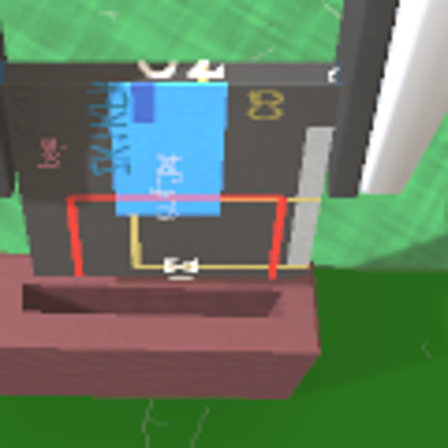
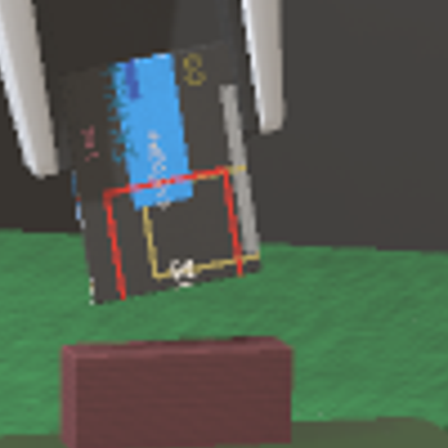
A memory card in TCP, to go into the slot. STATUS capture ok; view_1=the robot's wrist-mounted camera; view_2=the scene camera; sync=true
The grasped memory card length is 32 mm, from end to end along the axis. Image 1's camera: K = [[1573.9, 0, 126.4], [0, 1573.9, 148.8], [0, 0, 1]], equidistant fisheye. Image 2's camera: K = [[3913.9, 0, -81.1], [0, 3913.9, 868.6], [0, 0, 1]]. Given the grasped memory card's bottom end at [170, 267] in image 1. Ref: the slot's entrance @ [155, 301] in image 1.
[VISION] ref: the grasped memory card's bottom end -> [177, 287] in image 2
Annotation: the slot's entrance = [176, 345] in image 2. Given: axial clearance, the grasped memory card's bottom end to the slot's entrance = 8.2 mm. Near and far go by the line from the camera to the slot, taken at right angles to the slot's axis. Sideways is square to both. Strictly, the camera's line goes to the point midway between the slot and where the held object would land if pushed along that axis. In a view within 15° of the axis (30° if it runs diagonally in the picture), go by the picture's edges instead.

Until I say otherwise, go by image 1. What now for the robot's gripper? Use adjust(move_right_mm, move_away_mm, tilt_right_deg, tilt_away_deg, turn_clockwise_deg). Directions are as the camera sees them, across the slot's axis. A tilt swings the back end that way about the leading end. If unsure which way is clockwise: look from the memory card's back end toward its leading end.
adjust(-0.1, 0.1, 9, 2, -3)
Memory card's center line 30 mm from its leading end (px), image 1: [170, 86]
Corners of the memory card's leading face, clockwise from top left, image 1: [35, 256], [305, 256], [306, 278], [34, 277]
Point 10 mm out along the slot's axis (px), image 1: [173, 257]
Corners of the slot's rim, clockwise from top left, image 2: [88, 347], [258, 339], [264, 343], [93, 350]
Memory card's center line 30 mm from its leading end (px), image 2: [143, 73]
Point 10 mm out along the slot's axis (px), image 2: [177, 274]
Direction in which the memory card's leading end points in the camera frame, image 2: [0.18, 0.94, 0.30]
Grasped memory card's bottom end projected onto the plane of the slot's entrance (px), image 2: [177, 345]
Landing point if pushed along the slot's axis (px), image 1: [155, 302]
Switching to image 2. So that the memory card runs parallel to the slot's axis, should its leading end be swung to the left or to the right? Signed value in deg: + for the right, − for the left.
-10
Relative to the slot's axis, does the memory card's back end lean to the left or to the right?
Left
